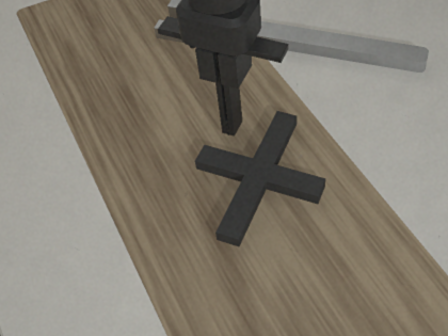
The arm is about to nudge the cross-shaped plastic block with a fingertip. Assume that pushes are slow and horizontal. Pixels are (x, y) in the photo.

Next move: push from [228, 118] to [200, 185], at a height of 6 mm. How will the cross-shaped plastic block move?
It slides, and turns counterclockwise by about 35° (seen from above).
